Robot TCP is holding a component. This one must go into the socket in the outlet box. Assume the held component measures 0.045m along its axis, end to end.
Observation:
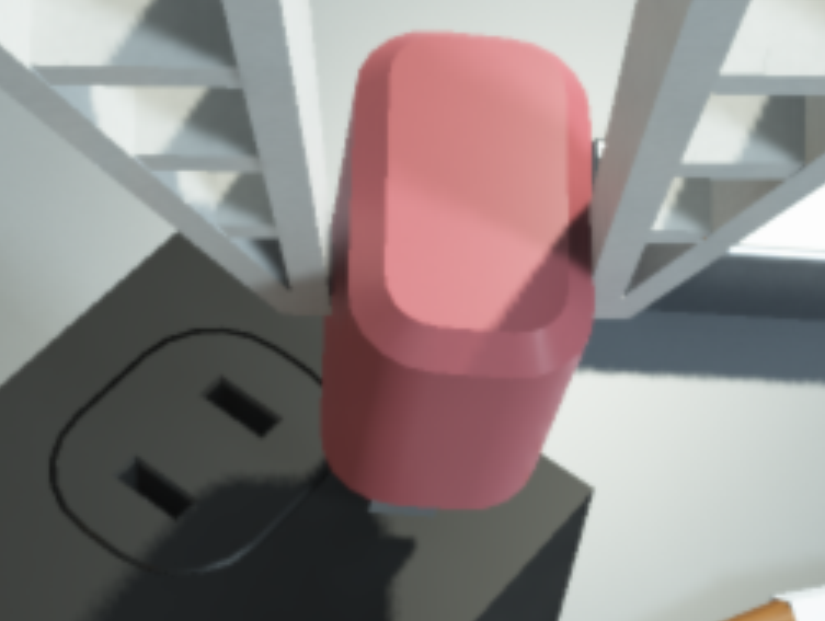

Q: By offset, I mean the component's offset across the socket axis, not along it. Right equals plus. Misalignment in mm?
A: 20 mm

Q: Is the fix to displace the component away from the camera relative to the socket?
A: Yes

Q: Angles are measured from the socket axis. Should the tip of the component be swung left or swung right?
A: It should be swung right.

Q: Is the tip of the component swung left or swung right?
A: It's swung left.

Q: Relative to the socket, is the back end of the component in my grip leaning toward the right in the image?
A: Yes

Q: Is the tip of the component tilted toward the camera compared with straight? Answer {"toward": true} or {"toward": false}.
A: {"toward": false}

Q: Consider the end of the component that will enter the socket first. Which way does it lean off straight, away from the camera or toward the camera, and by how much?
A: Away from the camera, 7°

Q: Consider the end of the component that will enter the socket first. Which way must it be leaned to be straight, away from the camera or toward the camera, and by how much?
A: Toward the camera, 7°

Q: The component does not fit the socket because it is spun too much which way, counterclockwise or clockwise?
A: counterclockwise
